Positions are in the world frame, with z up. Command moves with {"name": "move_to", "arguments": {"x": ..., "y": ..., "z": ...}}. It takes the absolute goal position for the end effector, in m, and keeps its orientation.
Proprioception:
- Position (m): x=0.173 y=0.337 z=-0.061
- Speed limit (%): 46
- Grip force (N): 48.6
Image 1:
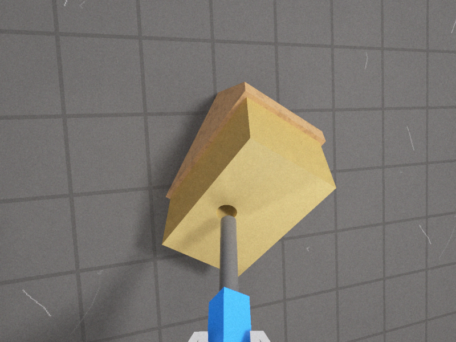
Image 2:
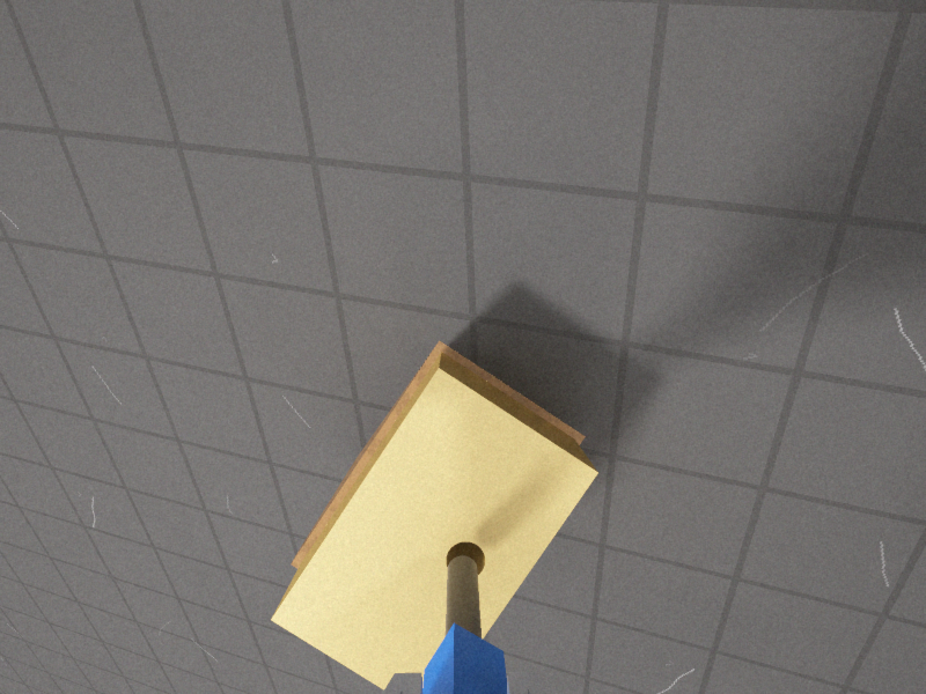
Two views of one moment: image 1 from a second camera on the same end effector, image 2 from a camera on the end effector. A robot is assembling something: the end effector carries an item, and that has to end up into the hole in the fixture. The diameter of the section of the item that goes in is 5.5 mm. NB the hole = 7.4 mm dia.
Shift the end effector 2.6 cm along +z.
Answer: {"name": "move_to", "arguments": {"x": 0.173, "y": 0.337, "z": -0.035}}
